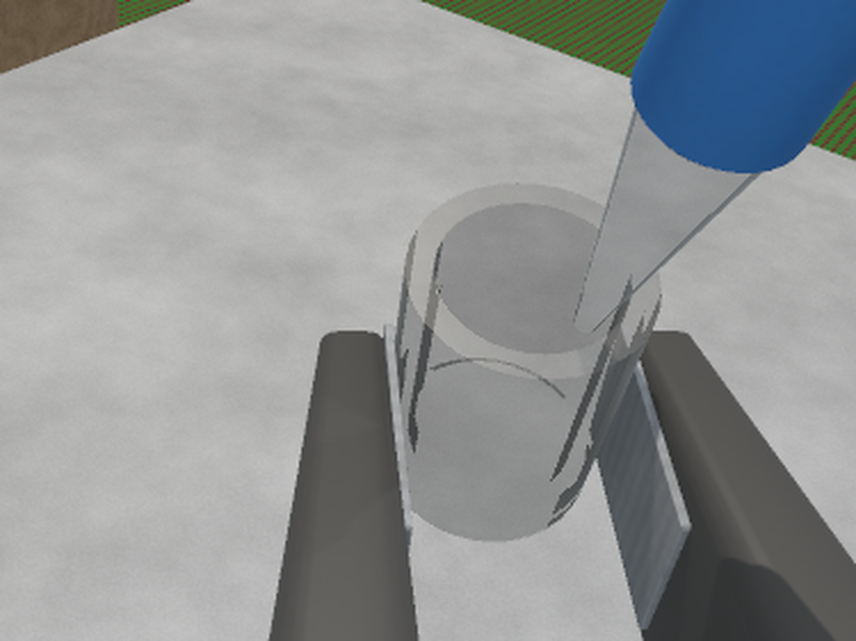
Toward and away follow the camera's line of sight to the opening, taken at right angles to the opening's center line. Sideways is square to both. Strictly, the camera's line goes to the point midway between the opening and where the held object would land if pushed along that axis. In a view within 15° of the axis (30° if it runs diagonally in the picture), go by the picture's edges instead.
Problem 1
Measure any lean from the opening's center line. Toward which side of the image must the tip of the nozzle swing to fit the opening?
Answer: Right
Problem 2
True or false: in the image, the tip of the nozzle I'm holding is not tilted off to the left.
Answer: False
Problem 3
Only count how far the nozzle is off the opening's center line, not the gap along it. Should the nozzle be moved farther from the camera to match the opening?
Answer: Yes
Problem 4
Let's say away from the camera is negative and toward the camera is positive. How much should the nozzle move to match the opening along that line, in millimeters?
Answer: -4.1 mm
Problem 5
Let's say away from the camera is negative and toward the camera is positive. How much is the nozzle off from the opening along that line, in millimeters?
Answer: +4.1 mm
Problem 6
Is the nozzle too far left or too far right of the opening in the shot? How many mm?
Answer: Right, 5.3 mm
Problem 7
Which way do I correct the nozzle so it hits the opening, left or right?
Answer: left
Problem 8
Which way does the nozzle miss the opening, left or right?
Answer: right
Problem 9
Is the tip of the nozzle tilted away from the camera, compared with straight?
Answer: Yes
